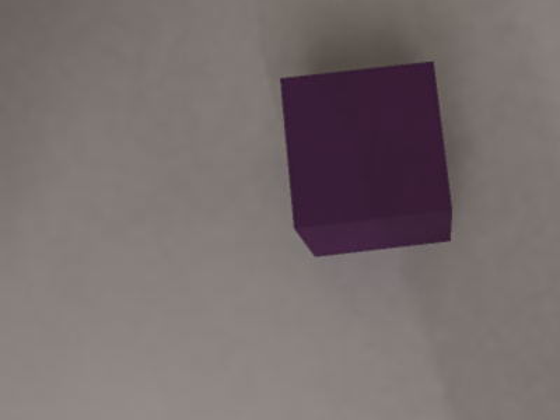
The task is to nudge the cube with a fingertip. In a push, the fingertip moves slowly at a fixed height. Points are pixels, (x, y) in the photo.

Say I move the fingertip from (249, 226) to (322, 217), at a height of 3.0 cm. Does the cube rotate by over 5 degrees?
Yes.

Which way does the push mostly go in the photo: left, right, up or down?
right
